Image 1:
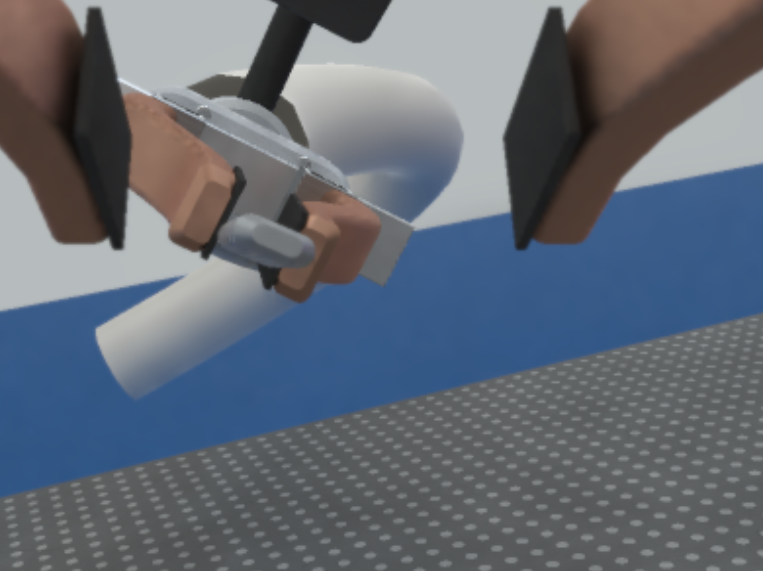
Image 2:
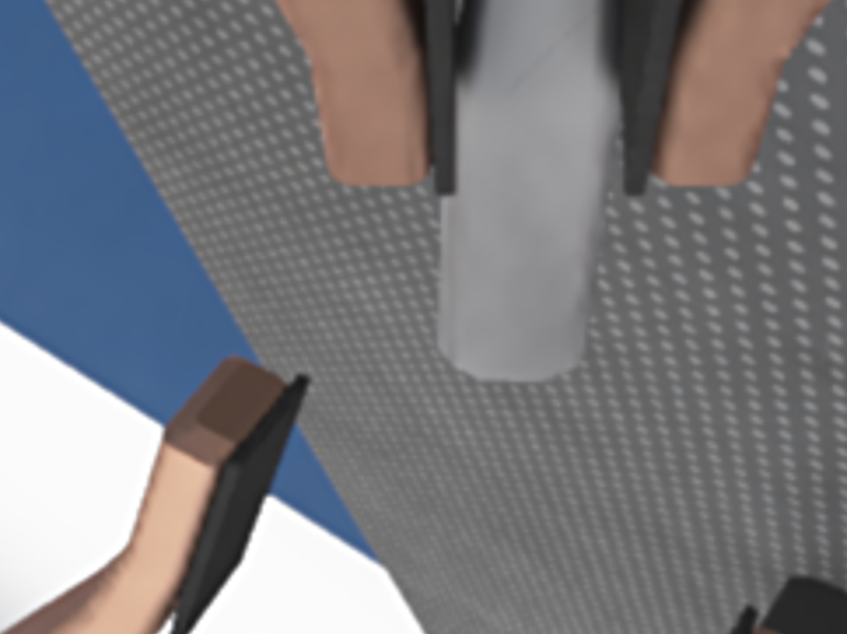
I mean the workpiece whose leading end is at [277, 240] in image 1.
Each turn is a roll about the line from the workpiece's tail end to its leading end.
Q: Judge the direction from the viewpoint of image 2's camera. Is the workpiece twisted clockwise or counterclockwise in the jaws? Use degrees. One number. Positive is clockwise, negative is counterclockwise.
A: 2.6

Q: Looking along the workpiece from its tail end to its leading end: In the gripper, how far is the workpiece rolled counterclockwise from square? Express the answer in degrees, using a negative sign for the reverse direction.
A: -2.6

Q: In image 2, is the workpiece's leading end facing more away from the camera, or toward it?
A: away

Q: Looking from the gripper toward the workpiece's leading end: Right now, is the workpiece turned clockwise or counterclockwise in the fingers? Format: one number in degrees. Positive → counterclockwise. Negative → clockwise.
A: -2.6
